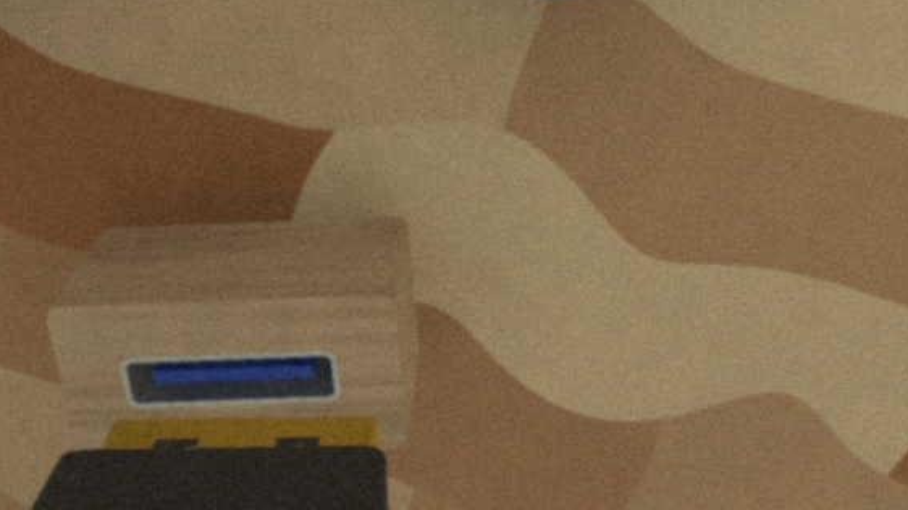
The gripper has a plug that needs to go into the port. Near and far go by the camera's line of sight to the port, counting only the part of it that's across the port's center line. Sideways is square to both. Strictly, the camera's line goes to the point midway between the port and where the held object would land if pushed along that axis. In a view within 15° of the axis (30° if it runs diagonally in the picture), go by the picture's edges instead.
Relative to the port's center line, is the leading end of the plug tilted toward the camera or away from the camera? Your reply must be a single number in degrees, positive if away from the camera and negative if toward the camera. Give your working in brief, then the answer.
If it were straight, the plug would be seen about 43° from end-on
It's seen about 38° from end-on
Its back end leans 43 - 38 = 5° toward the camera, so its leading end points away from the camera
=> 5

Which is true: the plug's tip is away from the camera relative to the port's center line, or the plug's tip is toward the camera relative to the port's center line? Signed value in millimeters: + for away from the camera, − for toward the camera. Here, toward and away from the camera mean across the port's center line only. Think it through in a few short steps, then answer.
Leading end at [248, 442], port at [231, 379]
Gap along the axis ≈ 21.5 mm
Pushed straight in, it lands at [298, 286]
Its miss has a component of 108.4 px toward the camera
Scale that way ≈ 8.38 px/mm
Offset = 108.4 / 8.38 = 12.9 mm
=> -12.9

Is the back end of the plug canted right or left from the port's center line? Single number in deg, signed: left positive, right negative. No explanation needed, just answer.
0

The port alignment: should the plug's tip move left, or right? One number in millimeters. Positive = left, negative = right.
3.2

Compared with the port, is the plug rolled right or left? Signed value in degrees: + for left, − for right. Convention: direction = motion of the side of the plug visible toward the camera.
-3

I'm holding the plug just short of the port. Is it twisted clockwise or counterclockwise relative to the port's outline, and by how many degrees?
Clockwise, 3 degrees.
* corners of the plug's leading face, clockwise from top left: [112, 417], [378, 413], [380, 465], [119, 470]
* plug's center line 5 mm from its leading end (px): [234, 485]
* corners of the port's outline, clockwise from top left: [125, 362], [330, 355], [335, 396], [133, 403]
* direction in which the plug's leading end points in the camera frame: [-0.02, -0.28, 0.96]
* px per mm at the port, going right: 10.0
